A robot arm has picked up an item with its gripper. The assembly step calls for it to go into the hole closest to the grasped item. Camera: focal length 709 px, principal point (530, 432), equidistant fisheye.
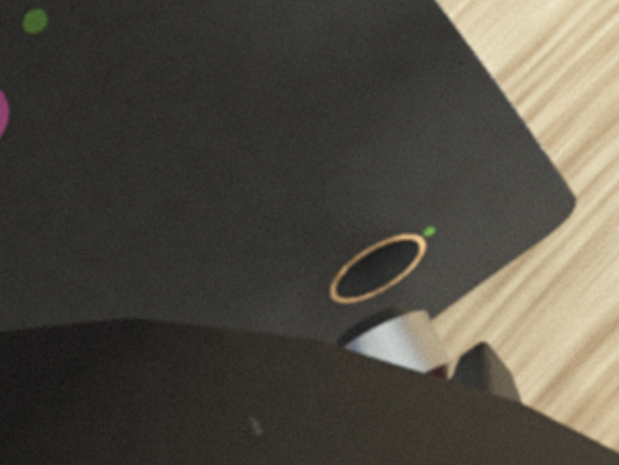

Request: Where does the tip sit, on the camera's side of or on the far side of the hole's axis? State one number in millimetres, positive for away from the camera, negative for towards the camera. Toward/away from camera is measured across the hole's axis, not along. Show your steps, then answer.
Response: Tip at (371, 323), hole at (378, 269)
Gap along the axis ≈ 12.5 mm
Pushed straight in, it lands at (335, 262)
Its miss has a component of 28.5 px towards the camera
Scale that way ≈ 2.41 px/mm
Offset = 28.5 / 2.41 = 11.8 mm
Final answer: -11.8
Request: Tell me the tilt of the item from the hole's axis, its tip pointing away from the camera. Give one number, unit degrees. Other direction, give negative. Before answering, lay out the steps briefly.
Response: If it were straight, the item would be seen about 70° from end-on
It's seen about 79° from end-on
Its rear end leans 79 - 70 = 9° away from the camera, so its tip points towards the camera
Final answer: -9
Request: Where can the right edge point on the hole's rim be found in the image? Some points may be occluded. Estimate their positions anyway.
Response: (420, 244)
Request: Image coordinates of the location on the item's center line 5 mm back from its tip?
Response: (385, 351)
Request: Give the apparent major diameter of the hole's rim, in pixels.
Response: 97 px
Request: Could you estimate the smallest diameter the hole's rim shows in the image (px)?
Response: 38 px
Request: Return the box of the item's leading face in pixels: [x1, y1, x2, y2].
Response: [338, 304, 404, 342]
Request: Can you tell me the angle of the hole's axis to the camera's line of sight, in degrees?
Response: 67°
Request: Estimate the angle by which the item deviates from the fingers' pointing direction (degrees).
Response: 70°
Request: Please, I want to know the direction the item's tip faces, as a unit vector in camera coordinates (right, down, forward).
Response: [-0.47, -0.88, -0.04]
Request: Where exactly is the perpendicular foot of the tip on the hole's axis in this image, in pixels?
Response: (412, 325)
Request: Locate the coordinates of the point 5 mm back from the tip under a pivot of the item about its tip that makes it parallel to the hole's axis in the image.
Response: (386, 349)
